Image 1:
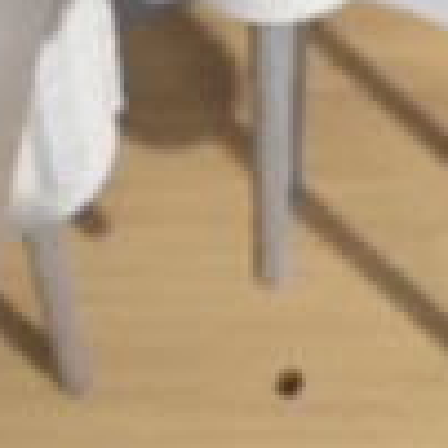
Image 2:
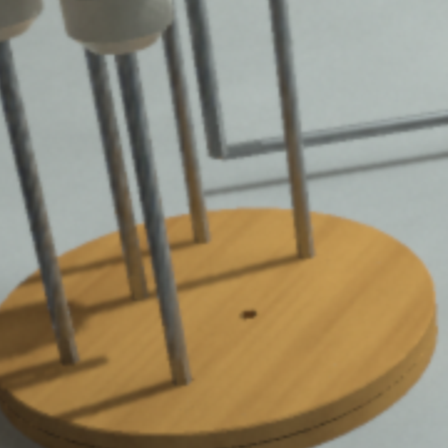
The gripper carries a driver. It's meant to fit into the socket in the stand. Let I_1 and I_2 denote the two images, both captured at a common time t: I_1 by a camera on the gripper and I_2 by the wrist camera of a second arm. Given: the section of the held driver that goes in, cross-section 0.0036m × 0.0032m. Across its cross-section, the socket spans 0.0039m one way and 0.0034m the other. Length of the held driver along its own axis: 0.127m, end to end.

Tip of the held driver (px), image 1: [270, 274]
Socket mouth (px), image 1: [287, 382]
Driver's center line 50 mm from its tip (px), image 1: [270, 52]
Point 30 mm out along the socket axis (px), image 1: [293, 290]
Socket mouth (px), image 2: [247, 314]
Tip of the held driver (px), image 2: [218, 156]
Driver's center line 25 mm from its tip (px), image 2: [198, 20]
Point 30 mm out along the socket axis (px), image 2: [228, 172]
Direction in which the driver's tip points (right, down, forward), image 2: [0.09, 0.79, 0.60]
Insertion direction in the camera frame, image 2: [0.09, 0.80, 0.60]
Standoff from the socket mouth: 0.034 m
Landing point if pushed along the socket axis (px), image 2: [241, 320]
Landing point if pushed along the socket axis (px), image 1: [267, 381]

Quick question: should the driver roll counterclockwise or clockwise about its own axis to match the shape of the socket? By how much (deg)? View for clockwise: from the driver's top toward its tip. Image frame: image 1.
Can't tell exactly from this view: somewhere between 10 degrees clockwise and 25 degrees counterclockwise. A closer look or another angle would help.

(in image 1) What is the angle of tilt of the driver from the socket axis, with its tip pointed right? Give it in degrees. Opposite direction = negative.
1

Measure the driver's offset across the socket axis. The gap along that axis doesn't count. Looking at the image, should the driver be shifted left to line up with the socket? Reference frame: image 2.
No

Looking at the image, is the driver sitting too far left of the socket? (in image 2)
Yes
